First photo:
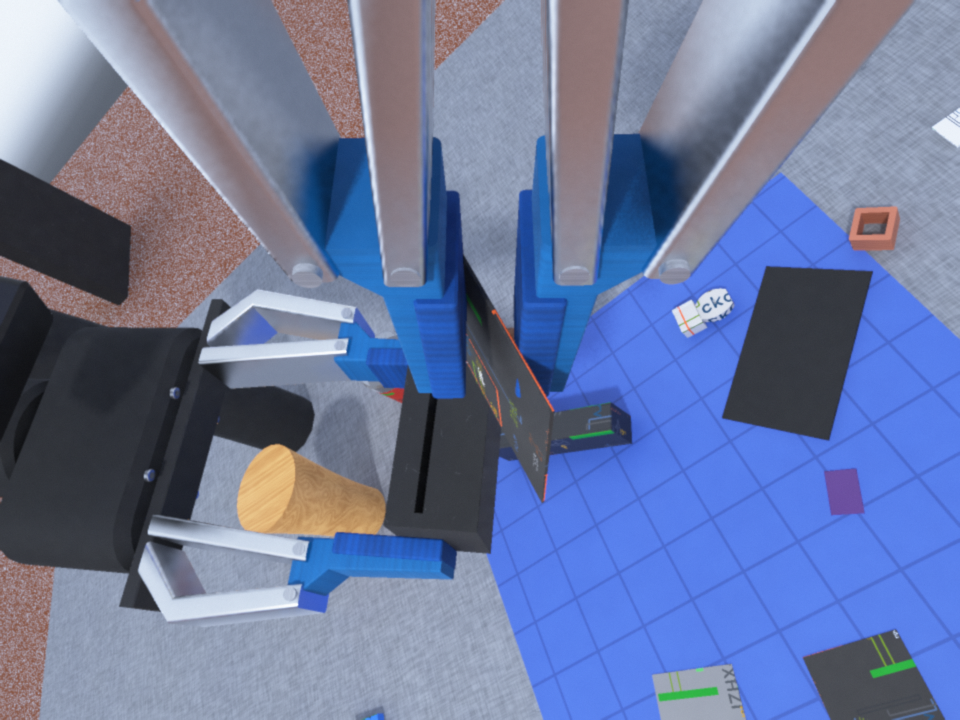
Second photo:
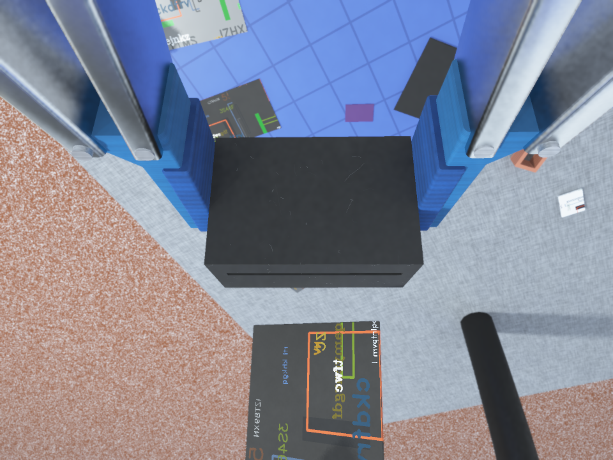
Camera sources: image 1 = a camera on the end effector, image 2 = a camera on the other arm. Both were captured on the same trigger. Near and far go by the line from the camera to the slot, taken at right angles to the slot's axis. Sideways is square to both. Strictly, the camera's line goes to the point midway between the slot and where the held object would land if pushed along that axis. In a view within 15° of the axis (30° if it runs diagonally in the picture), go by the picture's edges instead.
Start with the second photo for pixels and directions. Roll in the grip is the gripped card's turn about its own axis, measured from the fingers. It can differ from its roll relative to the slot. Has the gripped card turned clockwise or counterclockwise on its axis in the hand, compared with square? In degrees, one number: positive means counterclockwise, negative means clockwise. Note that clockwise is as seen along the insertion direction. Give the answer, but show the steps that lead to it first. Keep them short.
Across its tip, its midline runs from [256, 325] to [375, 321]
Square in the fingers, that would run from [243, 322] to [381, 324]
So it's rolled about 26° counterclockwise
Answer: +26
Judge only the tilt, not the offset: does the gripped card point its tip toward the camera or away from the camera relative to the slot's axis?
toward
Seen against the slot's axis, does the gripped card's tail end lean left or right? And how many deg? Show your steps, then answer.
Tip at [311, 323]
30 mm back along its center line: [309, 411]
If it were straight, that would be at [311, 412]
The difference has a component of 1.9 px left
At about 2.9 px/mm, that's 1.9 / 2.9 = 0.7 mm
Its tail end leans asin(0.7 / 30) = 1° that way, so its tip points right
Answer: left, 1°
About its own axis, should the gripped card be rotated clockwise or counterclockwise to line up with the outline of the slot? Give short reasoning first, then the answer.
Across its tip, its midline runs from [256, 325] to [375, 321]
Matched to the slot, that would run from [242, 321] to [380, 324]
So it's rolled about 32° counterclockwise
Answer: clockwise
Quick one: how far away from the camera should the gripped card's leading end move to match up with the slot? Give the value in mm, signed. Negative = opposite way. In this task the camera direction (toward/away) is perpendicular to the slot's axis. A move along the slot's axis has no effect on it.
-26.3
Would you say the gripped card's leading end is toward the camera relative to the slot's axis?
no
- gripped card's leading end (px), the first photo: [502, 427]
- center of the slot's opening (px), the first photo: [429, 430]
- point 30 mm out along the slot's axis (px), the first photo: [410, 399]
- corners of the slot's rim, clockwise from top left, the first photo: [434, 356], [442, 357], [422, 513], [414, 512]
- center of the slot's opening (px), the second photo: [314, 274]
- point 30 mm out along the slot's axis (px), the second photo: [314, 373]
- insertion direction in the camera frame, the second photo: [0.00, -0.93, 0.36]
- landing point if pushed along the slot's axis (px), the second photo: [310, 291]
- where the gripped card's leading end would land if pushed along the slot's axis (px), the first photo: [505, 438]
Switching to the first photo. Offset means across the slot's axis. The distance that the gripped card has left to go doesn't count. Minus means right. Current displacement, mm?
-22.8 mm
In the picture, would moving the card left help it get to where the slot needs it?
Yes
